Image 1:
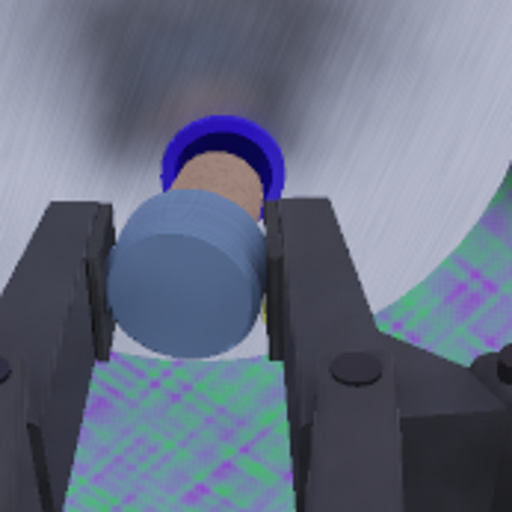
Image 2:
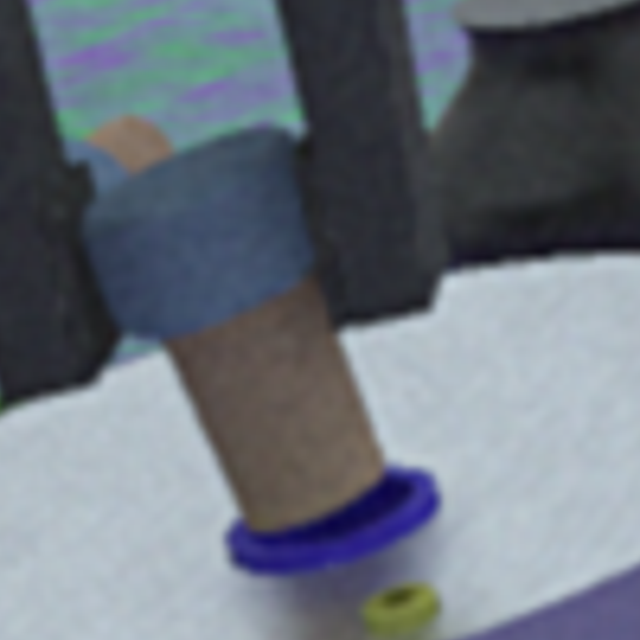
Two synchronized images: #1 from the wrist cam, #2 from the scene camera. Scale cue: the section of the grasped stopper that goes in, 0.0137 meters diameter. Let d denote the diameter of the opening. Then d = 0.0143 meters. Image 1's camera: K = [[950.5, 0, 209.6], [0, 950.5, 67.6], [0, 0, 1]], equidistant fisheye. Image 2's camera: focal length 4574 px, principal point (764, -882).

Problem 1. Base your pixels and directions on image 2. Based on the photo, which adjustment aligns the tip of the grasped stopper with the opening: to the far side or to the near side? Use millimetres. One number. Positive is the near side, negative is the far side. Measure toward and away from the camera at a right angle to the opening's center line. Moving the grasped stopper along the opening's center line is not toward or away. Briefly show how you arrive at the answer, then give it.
Image 2: tip at (316, 493), opening at (330, 510)
Image 1: tip at (219, 192), opening at (222, 177)
Let g be the gap along the axis, d the offset away from image 2's camera, and s the offset to the right in image 2
s ≈ -0.8 mm
In image 2 it looks 1.6 mm out along the axis: 0.95 g + 0.31 d = 1.6
In image 1 it looks 2.1 mm out along the axis: 0.43 g - 0.88 d - 0.21 s = 2.1
Solving: g = 2.1 mm, d = -1.2 mm
Answer: -1.2
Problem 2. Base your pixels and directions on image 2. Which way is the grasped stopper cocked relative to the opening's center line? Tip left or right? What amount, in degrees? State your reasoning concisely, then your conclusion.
Tip at (316, 493)
20 mm back along its center line: (224, 270)
If it were straight, that would be at (259, 260)
The difference has a component of 37.2 px left
At about 12.36 px/mm, that's 37.2 / 12.36 = 3.0 mm
Its rear end leans asin(3.0 / 20) = 9° that way, so its tip points right
Answer: 9 deg right
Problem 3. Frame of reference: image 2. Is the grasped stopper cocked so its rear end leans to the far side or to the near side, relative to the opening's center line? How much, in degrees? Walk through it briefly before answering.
If it were straight, the grasped stopper would be seen about 72° from end-on
It's seen about 75° from end-on
Its rear end leans 75 - 72 = 3° to the far side, so its tip points to the near side
Answer: 3 deg to the far side
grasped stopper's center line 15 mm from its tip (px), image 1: (200, 241)
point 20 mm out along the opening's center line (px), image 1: (222, 245)
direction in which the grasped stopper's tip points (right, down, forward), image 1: [0.17, -0.31, 0.94]
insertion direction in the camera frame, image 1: [0.02, -0.32, 0.95]
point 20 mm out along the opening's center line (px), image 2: (274, 277)
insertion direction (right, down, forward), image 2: [0.23, 0.97, 0.05]
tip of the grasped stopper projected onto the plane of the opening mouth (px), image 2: (322, 517)
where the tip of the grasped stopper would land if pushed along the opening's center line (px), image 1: (219, 186)
